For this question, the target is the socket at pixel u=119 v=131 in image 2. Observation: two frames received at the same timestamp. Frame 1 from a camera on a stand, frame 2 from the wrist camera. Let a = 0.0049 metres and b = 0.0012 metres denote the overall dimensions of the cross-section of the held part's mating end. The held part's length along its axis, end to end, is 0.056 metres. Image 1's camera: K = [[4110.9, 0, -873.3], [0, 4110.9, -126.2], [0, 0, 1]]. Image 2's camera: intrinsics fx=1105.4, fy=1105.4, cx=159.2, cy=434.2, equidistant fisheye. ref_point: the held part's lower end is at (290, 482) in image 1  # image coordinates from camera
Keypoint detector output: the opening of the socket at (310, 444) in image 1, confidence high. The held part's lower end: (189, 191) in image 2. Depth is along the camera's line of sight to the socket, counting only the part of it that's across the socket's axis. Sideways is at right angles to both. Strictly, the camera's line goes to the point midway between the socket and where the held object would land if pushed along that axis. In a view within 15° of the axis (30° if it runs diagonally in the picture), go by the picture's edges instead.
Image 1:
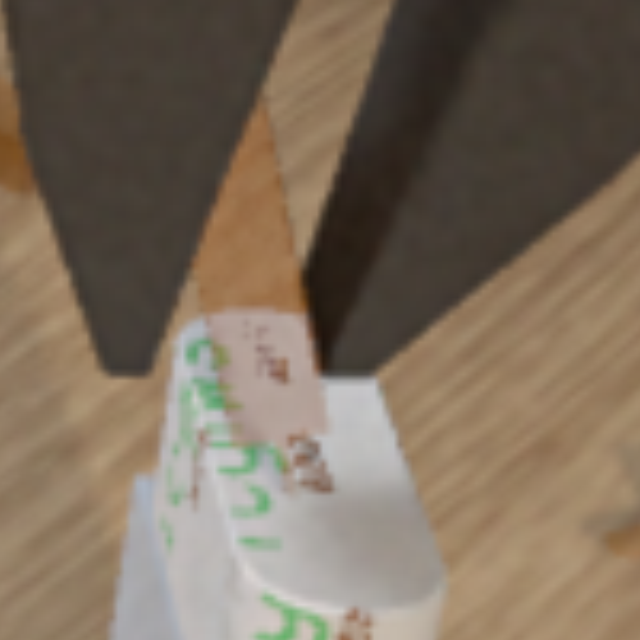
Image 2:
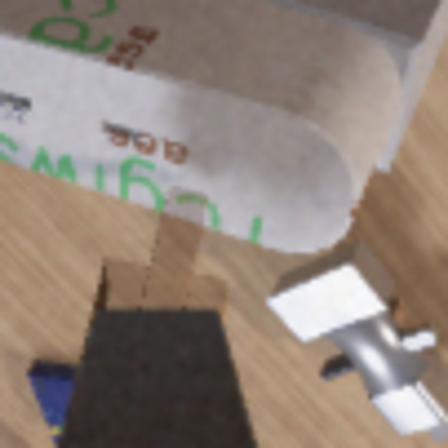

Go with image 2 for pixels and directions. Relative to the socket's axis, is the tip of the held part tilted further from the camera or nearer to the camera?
Nearer
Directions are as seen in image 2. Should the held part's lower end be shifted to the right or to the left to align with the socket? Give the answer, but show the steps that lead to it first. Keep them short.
Tip at (189, 191), socket at (119, 131)
Gap along the axis ≈ 1.9 mm
Pushed straight in, it lands at (194, 182)
Its miss has a component of 91.3 px to the right
Scale that way ≈ 8.33 px/mm
Offset = 91.3 / 8.33 = 11.0 mm
Answer: Left
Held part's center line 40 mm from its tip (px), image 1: (231, 197)
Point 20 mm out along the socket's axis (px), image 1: (338, 280)
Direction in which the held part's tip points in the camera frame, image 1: [0.30, 0.77, 0.56]
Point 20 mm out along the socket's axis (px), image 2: (42, 232)
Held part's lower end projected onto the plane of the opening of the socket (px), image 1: (287, 497)
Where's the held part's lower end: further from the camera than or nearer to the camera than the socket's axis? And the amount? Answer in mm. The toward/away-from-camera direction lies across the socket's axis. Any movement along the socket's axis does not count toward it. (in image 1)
Nearer, 10.9 mm
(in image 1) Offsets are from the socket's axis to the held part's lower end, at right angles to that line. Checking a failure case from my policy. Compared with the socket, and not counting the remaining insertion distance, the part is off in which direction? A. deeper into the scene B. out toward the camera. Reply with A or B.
B
